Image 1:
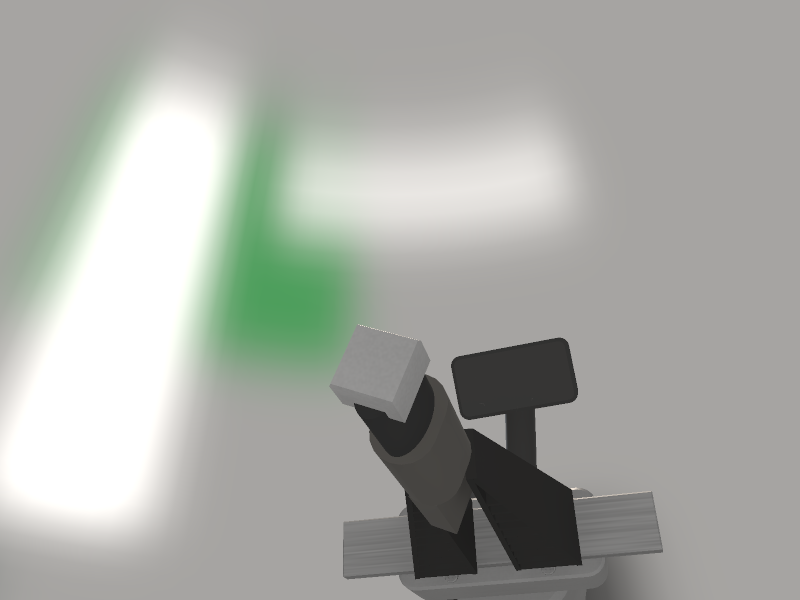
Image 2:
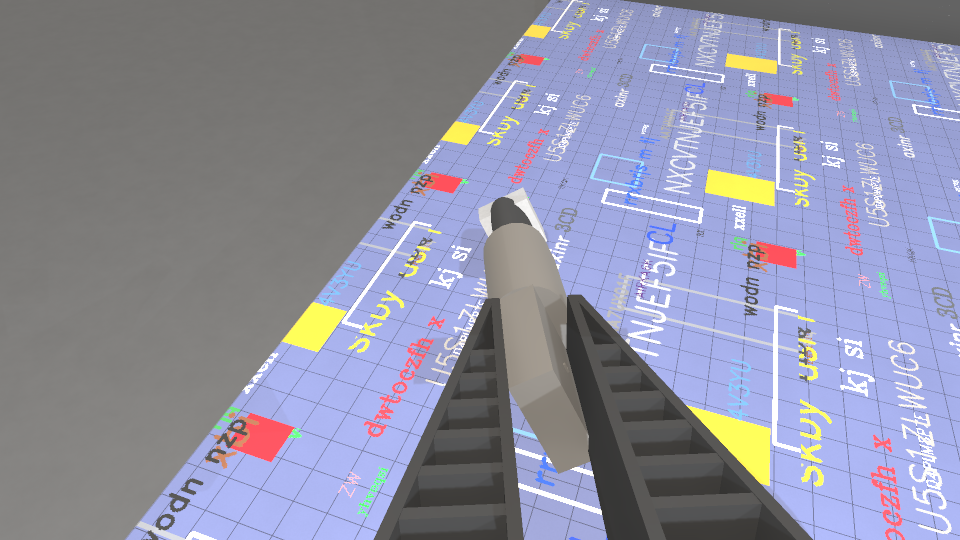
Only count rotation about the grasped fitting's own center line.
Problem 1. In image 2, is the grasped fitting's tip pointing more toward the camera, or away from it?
Away
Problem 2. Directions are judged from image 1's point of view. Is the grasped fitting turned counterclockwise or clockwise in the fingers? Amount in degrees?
24° clockwise
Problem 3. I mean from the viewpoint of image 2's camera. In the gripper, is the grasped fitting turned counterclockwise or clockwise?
Counterclockwise
